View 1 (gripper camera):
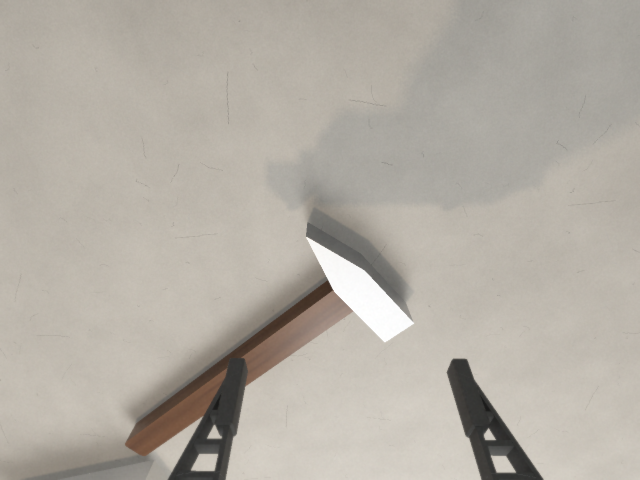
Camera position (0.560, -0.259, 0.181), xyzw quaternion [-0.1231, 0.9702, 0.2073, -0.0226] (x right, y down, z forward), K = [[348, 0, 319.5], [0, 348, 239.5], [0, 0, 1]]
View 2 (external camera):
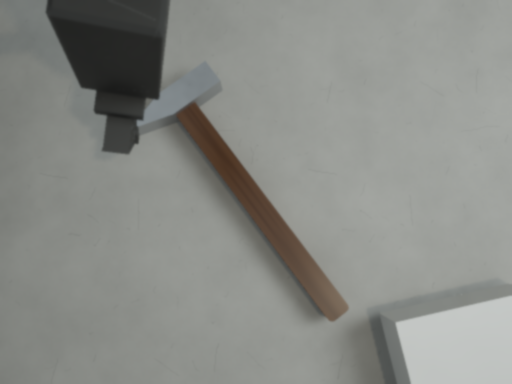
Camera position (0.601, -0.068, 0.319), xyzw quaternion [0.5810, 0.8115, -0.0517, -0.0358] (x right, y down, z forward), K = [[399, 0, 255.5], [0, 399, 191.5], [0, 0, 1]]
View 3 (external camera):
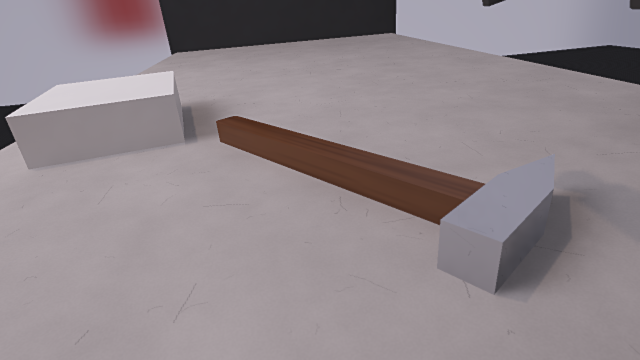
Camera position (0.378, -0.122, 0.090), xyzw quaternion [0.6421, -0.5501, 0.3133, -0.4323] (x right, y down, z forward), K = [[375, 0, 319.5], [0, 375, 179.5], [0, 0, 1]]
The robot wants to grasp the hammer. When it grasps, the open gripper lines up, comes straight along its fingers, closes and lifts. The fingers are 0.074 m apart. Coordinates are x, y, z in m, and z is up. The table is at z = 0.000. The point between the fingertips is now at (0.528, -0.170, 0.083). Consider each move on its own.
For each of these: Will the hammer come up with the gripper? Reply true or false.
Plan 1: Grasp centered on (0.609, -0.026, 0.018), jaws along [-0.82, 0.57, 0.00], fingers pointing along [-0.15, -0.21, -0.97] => false
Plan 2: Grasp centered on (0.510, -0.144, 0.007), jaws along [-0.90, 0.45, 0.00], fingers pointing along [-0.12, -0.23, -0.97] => true
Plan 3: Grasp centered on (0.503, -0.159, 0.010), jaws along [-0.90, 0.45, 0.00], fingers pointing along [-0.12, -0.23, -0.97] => false
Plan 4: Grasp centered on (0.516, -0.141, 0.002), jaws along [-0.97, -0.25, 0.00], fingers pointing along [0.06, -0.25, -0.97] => false
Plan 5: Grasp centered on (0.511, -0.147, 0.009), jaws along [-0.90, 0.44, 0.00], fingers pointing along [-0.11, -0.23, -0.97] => true
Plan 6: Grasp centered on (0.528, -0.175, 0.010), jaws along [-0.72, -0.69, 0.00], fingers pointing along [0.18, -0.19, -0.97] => true
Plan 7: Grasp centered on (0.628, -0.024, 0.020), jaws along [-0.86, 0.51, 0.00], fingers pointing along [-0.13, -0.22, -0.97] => false
